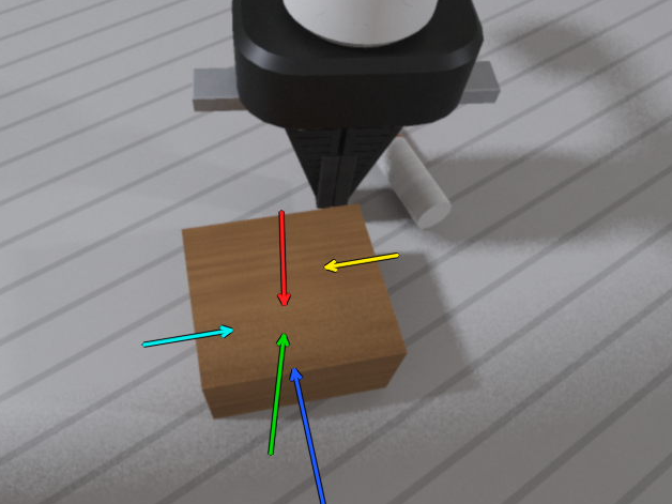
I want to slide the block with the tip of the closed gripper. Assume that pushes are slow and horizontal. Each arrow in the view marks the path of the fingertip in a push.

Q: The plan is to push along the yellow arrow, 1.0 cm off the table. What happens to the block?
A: It slides, and turns counterclockwise by about 15° (seen from above).

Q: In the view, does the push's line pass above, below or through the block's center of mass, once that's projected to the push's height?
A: Above it

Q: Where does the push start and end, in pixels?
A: From [397, 255] to [326, 267]
